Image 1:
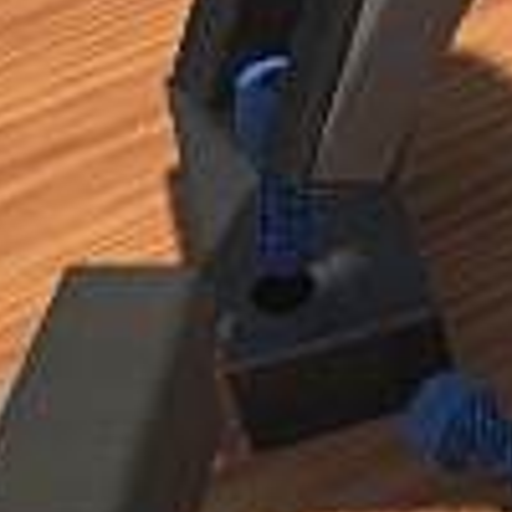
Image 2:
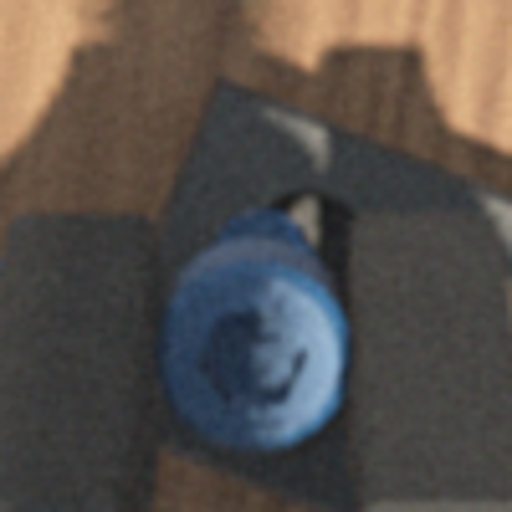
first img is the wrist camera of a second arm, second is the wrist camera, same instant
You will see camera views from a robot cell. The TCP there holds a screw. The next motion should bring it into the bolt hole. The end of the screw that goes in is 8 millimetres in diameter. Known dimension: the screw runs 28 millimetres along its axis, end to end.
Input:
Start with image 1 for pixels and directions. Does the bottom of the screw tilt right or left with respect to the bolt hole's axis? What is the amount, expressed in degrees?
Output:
Left, 12 deg

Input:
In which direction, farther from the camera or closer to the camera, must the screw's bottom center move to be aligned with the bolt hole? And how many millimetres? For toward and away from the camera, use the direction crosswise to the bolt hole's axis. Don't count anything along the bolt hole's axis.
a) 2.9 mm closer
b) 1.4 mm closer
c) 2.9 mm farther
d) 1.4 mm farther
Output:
c

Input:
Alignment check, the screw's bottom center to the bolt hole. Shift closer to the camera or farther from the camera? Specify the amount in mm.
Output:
Farther, 2.9 mm

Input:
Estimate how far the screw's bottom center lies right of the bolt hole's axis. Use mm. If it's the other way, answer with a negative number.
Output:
1.9

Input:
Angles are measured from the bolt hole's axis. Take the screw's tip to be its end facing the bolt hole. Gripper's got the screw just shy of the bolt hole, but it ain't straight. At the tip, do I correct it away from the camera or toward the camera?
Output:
Away

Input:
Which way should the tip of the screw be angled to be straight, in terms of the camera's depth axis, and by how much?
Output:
Away from the camera, 5°
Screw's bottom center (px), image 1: (288, 258)
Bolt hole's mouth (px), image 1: (283, 290)
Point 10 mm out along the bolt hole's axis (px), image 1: (267, 238)
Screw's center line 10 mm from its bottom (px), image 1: (287, 196)
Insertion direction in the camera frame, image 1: [0.10, 0.72, 0.69]
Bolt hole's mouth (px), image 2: (307, 247)
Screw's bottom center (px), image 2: (263, 257)
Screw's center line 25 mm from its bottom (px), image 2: (253, 346)
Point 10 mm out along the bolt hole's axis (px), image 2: (307, 247)
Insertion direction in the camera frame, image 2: [0.00, 0.03, 1.00]
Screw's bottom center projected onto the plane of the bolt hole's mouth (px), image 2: (265, 257)
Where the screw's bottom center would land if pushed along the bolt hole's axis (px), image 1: (301, 299)

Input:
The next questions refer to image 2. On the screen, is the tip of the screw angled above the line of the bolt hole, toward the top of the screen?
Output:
Yes

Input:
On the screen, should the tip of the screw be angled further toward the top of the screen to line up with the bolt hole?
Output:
No
